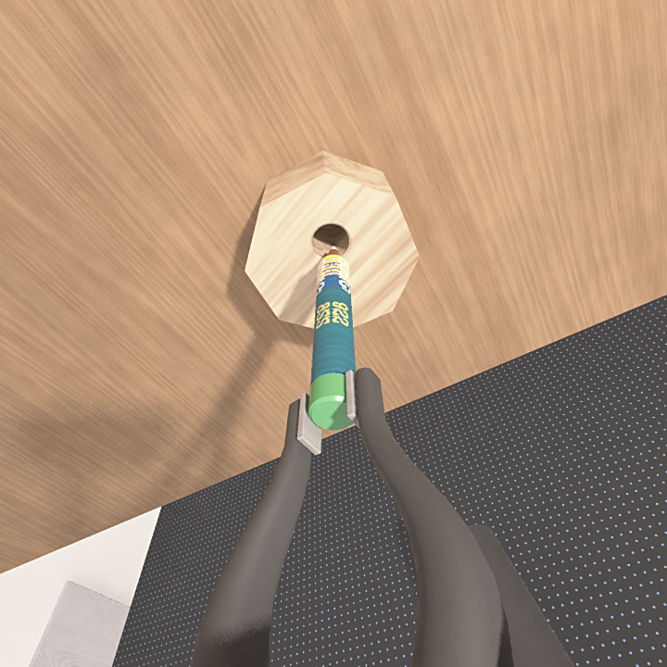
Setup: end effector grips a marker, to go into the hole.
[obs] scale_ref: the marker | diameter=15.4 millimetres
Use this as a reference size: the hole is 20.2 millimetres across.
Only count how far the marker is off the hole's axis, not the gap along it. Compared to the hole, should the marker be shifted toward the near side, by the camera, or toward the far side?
Toward the near side, 2.7 mm.
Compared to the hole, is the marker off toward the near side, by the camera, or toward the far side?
Toward the far side, 2.7 mm.
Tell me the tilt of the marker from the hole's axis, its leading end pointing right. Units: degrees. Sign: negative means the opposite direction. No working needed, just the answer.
3
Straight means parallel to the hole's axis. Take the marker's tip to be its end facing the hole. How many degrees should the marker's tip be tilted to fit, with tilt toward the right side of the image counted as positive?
-3°
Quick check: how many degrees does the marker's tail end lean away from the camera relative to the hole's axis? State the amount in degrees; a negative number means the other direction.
0
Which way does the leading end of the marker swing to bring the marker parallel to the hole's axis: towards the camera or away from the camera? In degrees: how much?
0°
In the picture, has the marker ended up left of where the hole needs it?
No
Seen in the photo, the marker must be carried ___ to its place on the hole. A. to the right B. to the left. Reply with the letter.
B
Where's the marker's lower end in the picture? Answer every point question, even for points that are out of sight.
(333, 247)
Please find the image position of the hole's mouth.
(330, 242)
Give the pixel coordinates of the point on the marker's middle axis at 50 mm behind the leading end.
(333, 296)
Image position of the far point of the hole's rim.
(332, 260)
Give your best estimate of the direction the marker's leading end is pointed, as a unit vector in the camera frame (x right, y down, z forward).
[0.00, -0.60, 0.80]
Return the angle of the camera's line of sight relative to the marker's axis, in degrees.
25°
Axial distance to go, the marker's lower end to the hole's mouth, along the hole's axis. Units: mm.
0.2 mm
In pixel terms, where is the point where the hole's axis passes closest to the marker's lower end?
(330, 243)
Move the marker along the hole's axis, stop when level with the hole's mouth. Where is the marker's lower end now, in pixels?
(333, 247)
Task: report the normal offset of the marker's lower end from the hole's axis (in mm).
3.0 mm
